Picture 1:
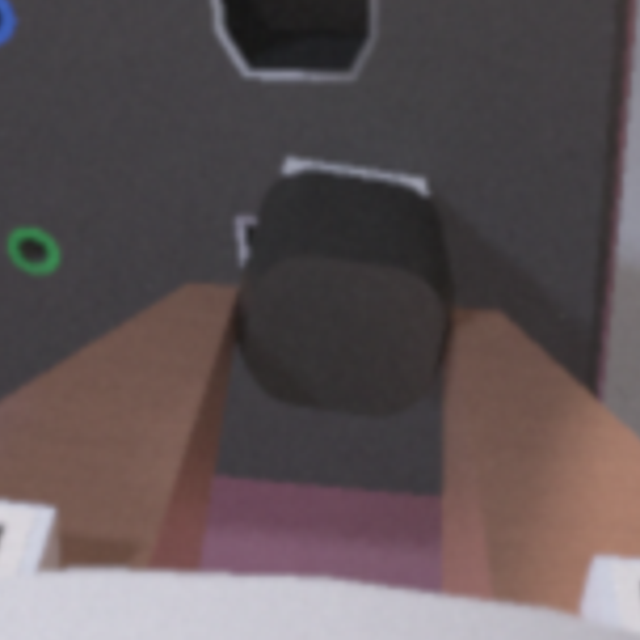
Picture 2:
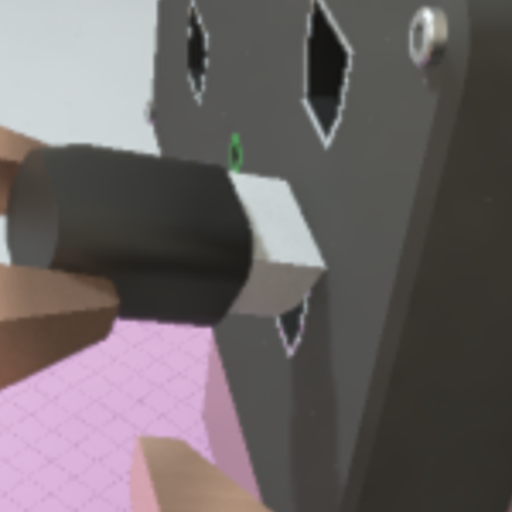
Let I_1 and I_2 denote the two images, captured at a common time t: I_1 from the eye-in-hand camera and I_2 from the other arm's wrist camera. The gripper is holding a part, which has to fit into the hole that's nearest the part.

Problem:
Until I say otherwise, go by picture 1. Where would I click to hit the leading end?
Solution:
[347, 218]

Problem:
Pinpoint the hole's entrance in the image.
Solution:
[313, 269]

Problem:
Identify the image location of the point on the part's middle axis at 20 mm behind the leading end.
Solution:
[345, 273]

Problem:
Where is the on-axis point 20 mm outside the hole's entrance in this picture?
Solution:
[279, 372]

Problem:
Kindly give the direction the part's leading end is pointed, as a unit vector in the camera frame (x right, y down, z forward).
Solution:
[-0.08, -0.35, 0.93]

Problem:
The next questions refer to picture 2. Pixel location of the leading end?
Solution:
[285, 255]

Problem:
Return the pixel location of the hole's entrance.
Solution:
[286, 291]

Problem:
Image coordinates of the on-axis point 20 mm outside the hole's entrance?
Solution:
[152, 297]

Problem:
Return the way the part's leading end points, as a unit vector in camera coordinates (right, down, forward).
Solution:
[0.91, 0.05, 0.42]

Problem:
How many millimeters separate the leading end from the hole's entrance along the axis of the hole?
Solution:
3.0 mm

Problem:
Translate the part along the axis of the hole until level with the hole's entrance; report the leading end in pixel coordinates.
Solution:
[306, 254]

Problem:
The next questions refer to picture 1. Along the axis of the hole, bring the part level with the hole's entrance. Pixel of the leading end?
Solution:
[352, 204]

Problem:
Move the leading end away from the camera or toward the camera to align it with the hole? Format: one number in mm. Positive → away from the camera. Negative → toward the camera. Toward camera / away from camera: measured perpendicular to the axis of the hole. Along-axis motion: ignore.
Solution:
+11.5

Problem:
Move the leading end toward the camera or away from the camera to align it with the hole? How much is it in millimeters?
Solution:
11.5 mm away

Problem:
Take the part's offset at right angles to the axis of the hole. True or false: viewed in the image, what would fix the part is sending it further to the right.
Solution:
False

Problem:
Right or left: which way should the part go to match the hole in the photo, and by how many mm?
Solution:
Left, 2.1 mm

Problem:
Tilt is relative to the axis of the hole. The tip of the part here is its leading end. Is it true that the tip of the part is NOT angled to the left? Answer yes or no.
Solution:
no

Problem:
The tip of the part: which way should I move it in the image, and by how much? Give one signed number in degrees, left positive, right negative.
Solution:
-4°

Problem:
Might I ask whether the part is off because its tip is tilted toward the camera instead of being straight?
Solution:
No

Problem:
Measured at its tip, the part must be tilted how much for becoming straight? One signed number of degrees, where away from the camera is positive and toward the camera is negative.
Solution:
-20°

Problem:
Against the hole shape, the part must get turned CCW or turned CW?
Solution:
CCW
